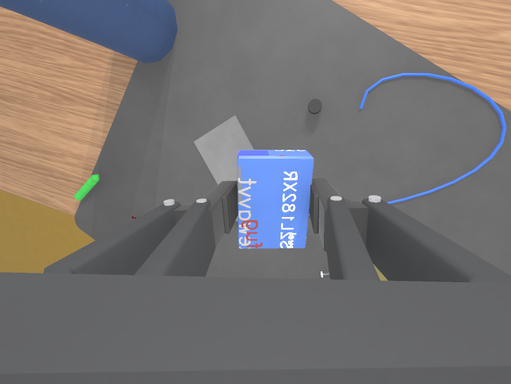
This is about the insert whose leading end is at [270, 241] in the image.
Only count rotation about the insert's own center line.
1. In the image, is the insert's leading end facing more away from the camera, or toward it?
away

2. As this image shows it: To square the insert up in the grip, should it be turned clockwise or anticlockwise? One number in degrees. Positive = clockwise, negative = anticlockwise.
8

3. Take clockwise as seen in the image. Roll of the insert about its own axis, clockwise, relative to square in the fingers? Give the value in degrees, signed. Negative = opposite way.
-8
